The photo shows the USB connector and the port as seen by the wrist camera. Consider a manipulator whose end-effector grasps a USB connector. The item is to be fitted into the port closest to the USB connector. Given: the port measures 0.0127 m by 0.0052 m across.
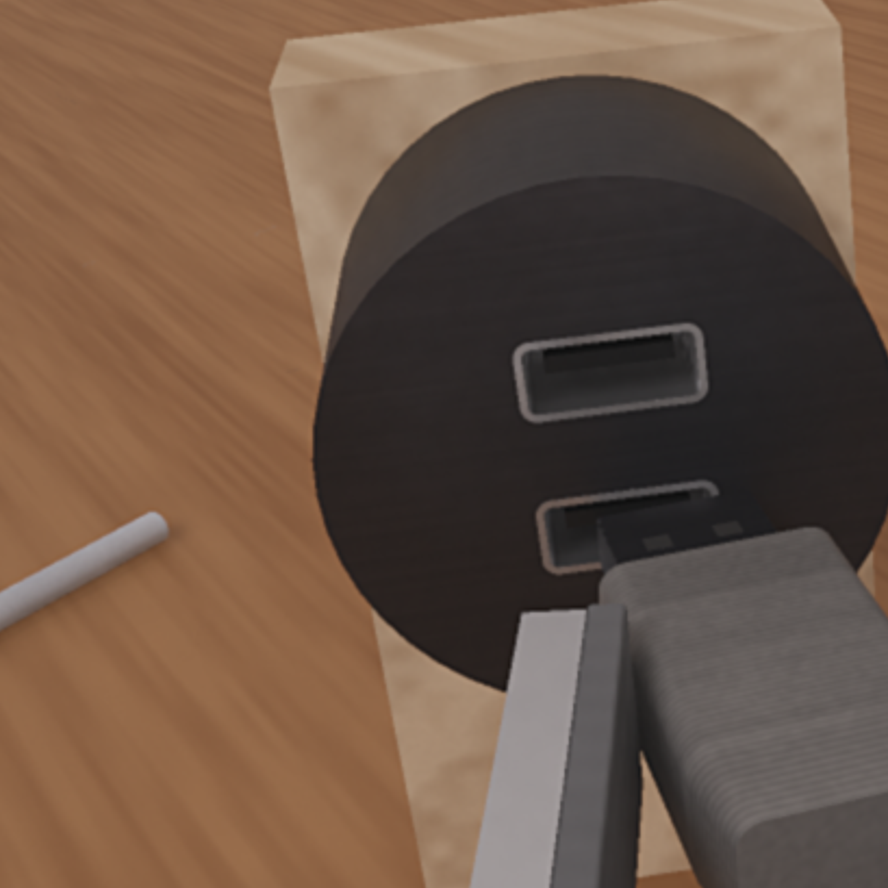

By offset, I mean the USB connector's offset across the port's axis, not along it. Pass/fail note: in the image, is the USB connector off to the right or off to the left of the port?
Off to the right
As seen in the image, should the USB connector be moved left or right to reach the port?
Left
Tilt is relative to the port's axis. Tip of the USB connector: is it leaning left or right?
Left.
